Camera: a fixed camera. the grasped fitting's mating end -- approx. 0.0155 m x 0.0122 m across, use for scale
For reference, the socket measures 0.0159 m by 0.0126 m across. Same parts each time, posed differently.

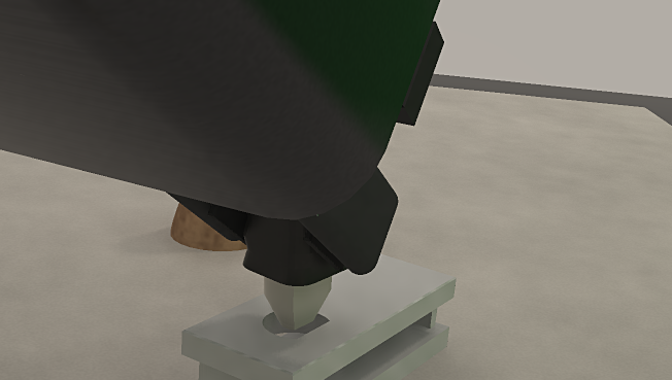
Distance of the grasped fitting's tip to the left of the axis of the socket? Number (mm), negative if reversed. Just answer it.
0.1

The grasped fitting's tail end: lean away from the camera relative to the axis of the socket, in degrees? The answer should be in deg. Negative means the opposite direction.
-2.3

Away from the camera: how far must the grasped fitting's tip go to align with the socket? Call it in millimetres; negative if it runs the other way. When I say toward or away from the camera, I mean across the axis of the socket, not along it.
0.1

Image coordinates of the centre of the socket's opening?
(297, 323)

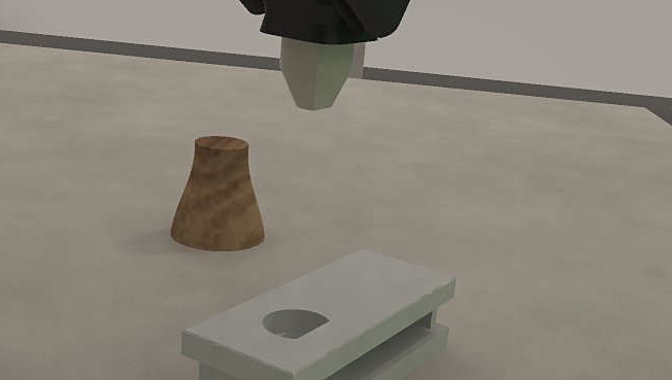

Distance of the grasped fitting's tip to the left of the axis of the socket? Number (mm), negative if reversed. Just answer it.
0.0

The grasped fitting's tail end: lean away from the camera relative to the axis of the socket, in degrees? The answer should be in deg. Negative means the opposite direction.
0.0

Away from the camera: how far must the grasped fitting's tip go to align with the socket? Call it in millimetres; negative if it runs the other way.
0.0

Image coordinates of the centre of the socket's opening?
(297, 323)
